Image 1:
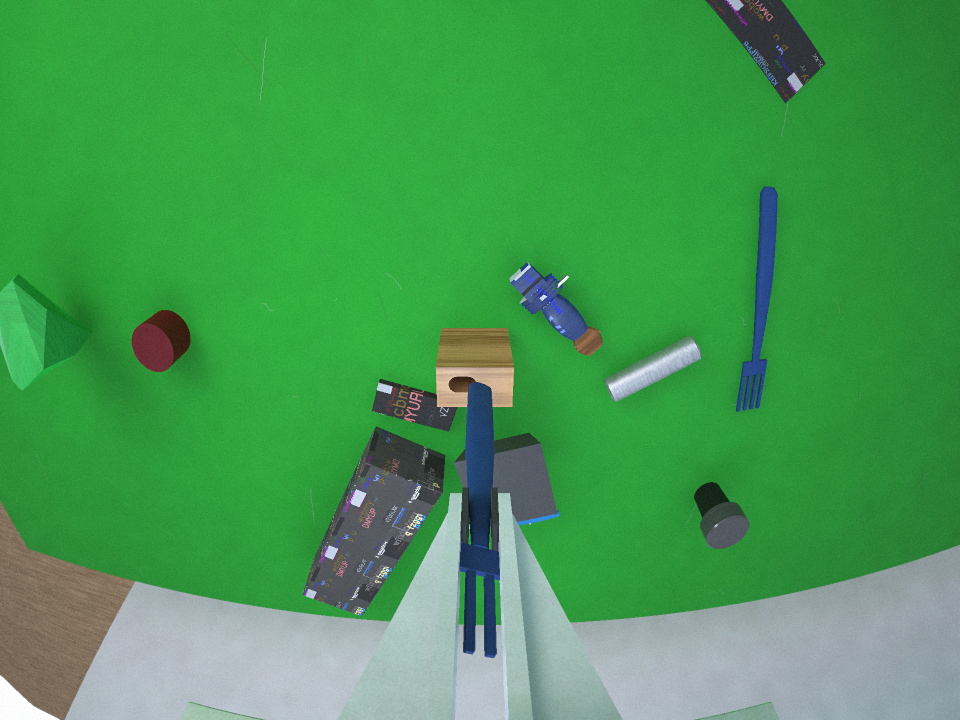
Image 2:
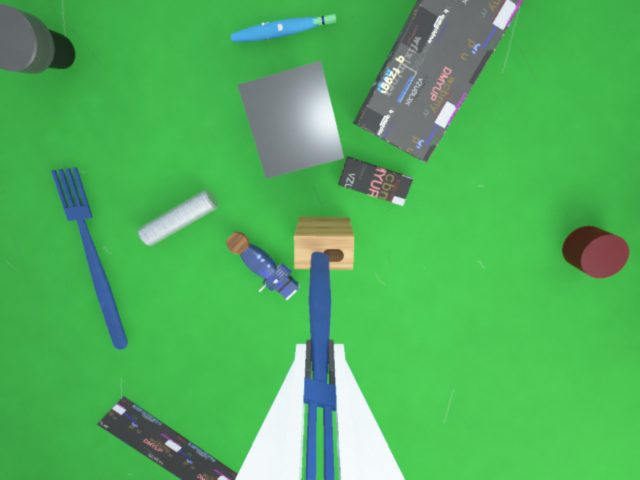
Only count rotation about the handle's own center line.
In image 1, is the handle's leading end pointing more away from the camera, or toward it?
Away
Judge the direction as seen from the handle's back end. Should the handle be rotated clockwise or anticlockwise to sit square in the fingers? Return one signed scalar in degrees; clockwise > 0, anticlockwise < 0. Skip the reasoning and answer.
-19
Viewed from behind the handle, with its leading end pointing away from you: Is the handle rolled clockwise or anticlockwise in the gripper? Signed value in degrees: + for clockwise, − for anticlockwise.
19
